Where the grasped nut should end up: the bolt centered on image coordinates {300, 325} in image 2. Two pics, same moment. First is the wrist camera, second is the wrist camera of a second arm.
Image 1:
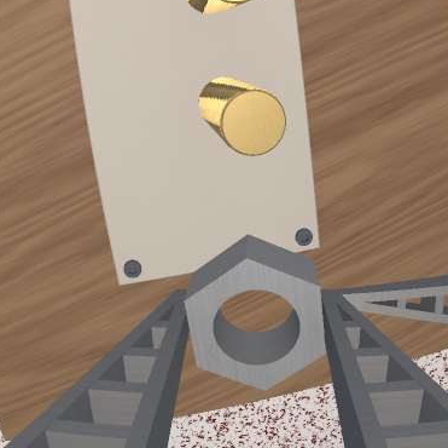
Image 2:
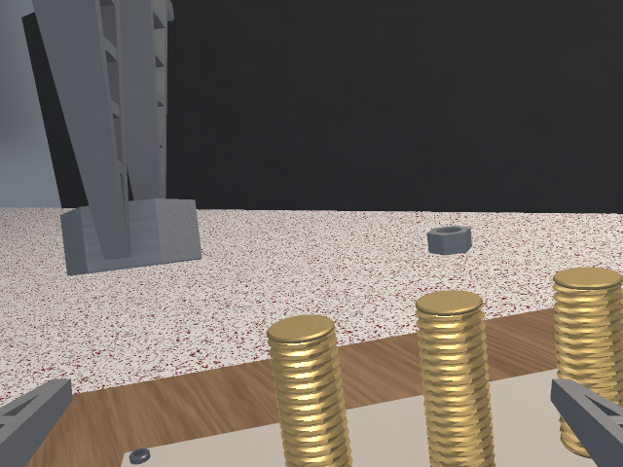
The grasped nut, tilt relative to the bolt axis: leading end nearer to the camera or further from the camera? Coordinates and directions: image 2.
nearer

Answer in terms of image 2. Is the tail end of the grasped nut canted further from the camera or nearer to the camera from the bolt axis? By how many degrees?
further, 12°

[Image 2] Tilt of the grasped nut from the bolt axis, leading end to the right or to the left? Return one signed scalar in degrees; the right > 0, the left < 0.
-2

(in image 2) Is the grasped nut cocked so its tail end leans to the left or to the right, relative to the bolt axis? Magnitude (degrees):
right, 2°

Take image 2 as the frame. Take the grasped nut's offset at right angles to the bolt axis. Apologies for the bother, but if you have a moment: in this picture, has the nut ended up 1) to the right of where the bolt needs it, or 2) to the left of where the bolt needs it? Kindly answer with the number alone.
2

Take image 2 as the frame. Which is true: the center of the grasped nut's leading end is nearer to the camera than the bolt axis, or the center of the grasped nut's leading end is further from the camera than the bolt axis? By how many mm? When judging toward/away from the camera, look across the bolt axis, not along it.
further, 8.9 mm

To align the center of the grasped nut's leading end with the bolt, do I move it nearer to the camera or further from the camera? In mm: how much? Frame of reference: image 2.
nearer, 8.9 mm
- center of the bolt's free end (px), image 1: x=254, y=123
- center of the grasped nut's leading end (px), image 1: x=256, y=298
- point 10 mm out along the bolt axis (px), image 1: x=264, y=129
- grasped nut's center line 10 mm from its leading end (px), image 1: x=256, y=320
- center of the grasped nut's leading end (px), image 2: x=135, y=267
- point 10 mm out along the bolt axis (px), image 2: x=294, y=283
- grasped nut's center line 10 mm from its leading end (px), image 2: x=130, y=223
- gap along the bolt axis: 17.5 mm
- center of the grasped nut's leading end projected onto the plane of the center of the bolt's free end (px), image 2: x=149, y=340
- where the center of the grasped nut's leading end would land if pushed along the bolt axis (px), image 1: x=240, y=267

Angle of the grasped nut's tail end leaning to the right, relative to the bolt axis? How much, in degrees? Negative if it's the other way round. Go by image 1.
-12

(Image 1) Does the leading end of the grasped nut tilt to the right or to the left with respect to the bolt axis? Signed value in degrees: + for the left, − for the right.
-12
